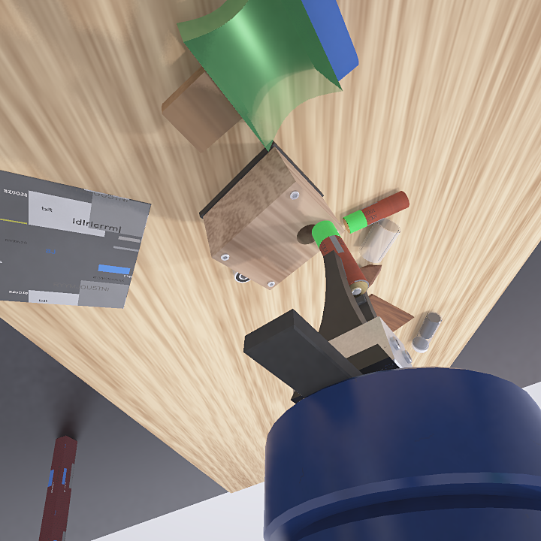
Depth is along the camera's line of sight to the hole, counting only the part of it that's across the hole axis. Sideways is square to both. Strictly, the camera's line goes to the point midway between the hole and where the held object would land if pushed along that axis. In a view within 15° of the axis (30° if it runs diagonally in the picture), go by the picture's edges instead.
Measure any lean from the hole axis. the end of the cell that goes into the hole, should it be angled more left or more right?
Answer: left
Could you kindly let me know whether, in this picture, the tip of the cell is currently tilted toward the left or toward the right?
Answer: The tip is tilted toward the right.
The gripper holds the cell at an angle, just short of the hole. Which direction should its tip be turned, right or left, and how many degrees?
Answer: Left, 2 degrees
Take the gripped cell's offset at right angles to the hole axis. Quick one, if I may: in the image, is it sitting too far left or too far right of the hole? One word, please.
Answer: right
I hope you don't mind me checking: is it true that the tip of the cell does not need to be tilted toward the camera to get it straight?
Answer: No
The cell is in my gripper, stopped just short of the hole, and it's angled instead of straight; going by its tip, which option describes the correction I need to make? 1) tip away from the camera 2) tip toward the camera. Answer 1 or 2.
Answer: 2
